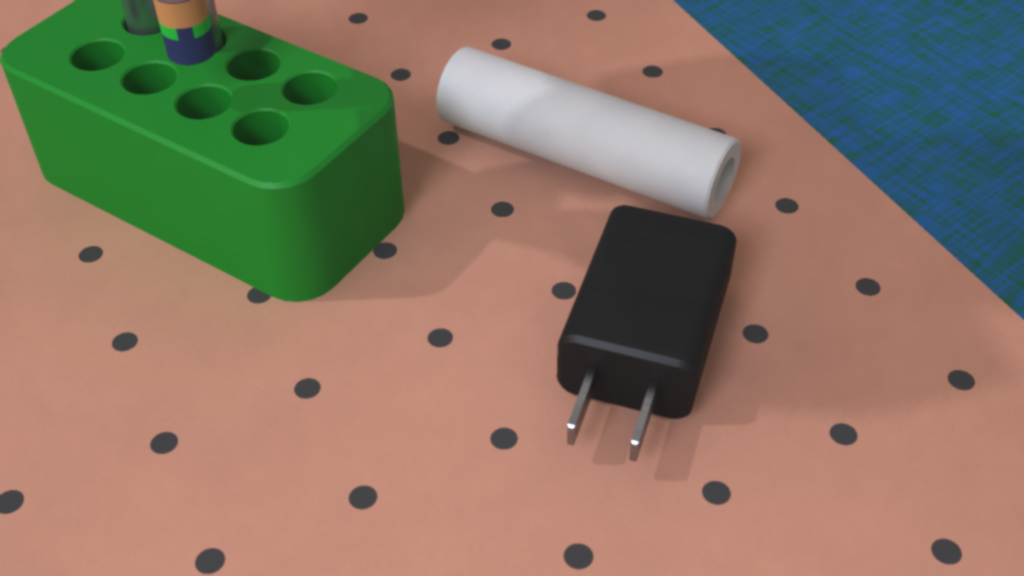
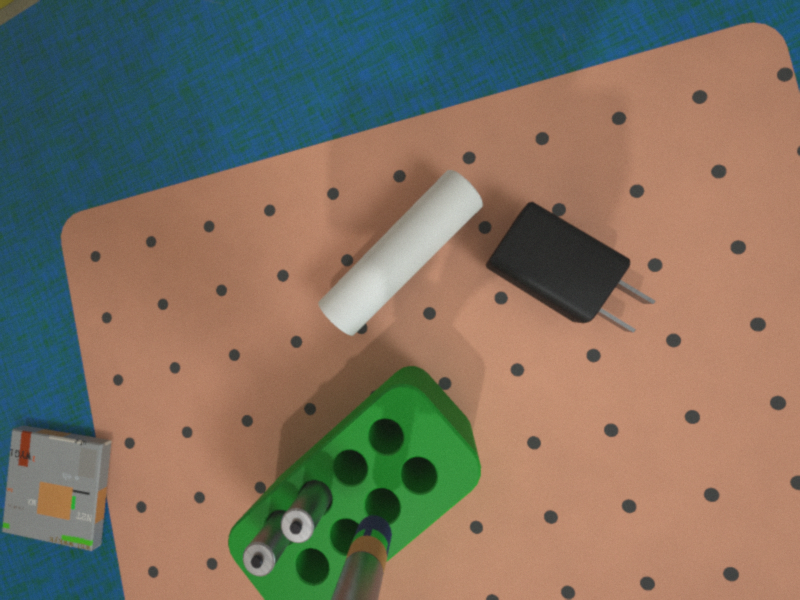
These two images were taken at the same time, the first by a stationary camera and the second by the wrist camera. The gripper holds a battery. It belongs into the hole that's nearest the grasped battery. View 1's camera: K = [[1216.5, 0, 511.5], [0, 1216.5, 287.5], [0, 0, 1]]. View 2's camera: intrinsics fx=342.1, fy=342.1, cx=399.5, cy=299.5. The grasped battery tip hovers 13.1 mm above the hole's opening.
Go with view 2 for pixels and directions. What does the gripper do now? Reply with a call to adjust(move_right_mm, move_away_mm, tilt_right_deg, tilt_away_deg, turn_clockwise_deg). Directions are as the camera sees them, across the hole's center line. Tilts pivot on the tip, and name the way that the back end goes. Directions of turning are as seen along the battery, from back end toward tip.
adjust(0.0, 0.0, 0, 0, 0)
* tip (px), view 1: (192, 52)
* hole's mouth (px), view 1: (203, 101)
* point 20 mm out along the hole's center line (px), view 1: (185, 24)
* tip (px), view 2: (374, 532)
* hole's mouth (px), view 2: (382, 506)
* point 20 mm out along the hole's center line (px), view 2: (369, 548)
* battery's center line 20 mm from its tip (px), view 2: (358, 586)
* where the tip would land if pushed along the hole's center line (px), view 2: (382, 506)
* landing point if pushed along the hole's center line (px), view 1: (203, 101)
